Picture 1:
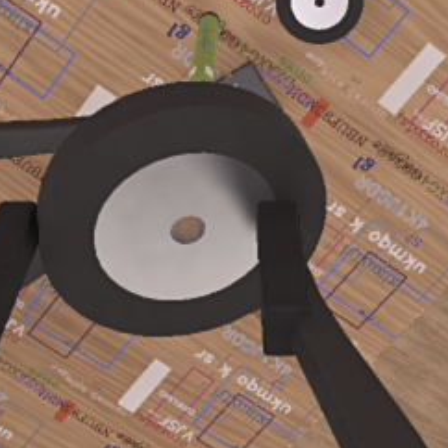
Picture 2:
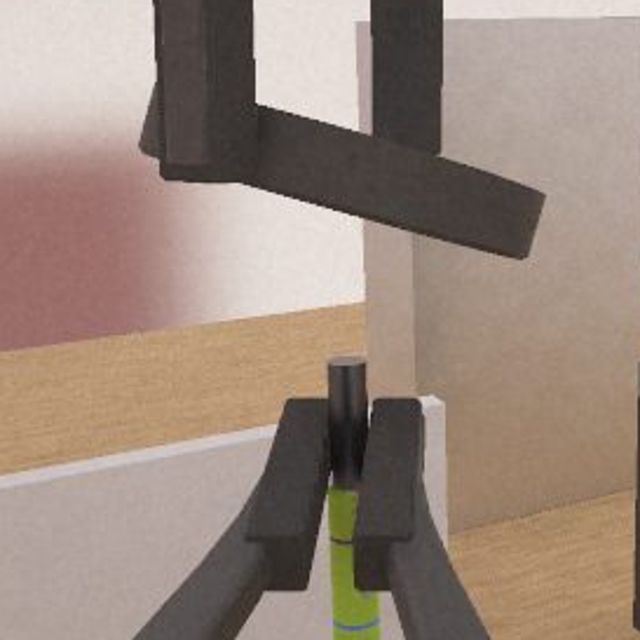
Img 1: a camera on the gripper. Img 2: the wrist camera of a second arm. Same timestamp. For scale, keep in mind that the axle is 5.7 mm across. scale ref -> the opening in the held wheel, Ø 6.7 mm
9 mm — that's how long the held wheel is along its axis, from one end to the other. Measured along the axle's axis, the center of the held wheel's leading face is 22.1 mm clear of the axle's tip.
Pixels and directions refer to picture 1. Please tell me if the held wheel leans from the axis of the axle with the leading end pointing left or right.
Left
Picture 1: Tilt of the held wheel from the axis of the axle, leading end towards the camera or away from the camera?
Towards
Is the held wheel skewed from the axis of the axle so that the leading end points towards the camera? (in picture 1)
Yes
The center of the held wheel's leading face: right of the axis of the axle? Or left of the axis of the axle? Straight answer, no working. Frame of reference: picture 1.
Left
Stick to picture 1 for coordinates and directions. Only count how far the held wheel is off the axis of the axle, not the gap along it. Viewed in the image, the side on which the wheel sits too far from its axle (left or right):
Left
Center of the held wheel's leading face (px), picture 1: x=179, y=199
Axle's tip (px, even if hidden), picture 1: x=190, y=156
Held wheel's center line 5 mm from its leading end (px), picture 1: x=183, y=215
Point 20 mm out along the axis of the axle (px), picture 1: x=184, y=195
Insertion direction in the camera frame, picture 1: [0.00, -0.32, 0.95]
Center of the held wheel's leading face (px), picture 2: x=336, y=207
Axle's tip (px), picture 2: x=346, y=360
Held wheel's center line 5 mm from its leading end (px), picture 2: x=345, y=172
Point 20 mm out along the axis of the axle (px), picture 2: x=341, y=222
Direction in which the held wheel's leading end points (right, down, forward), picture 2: [-0.27, 0.96, 0.06]
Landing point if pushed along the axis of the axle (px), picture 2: x=342, y=362
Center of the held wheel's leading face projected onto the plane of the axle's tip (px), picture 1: x=186, y=155
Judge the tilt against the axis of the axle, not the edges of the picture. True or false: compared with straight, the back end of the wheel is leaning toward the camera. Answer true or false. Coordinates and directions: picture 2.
false
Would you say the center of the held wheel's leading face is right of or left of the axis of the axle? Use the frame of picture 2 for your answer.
Left
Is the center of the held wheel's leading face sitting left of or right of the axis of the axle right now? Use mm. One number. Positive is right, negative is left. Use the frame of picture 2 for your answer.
-1
